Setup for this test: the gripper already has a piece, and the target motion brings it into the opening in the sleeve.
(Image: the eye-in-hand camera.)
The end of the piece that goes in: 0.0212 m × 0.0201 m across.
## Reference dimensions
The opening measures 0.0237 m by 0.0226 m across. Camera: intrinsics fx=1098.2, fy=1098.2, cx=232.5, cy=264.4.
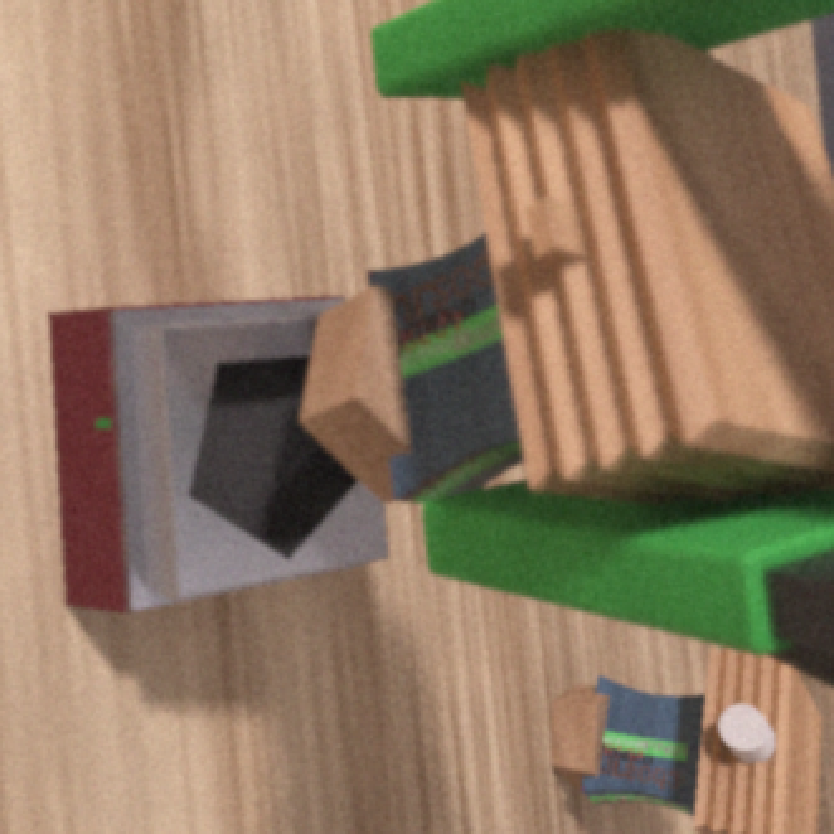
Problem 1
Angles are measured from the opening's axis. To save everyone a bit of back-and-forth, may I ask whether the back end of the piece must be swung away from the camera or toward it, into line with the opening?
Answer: Toward
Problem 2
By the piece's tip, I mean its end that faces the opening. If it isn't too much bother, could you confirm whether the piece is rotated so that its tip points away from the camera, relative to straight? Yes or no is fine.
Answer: No
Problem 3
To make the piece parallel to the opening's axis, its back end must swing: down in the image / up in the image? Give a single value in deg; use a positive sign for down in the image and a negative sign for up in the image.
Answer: +18
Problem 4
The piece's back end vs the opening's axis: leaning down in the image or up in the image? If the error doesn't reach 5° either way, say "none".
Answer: Up
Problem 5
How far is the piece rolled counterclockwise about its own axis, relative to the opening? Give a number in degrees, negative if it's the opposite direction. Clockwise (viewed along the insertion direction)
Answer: -12
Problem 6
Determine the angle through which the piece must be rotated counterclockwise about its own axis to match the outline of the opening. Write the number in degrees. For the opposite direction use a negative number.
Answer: +12
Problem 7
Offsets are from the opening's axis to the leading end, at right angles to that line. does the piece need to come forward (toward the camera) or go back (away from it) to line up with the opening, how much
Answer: forward, 5.6 mm
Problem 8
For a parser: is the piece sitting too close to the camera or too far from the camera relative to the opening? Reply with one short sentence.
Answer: It is too far from the camera.
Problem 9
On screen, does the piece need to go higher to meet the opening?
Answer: No
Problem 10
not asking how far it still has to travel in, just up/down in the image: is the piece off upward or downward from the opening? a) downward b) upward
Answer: b
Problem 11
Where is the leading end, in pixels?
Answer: [369, 403]
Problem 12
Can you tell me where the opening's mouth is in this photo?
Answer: [280, 447]
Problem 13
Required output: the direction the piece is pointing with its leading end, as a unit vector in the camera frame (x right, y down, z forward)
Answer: [-0.57, 0.37, 0.73]
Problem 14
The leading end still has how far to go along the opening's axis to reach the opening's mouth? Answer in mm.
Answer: 8.6 mm
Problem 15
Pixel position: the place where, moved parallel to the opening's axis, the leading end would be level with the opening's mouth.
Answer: [325, 402]
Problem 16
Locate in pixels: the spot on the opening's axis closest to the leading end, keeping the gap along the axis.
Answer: [322, 452]
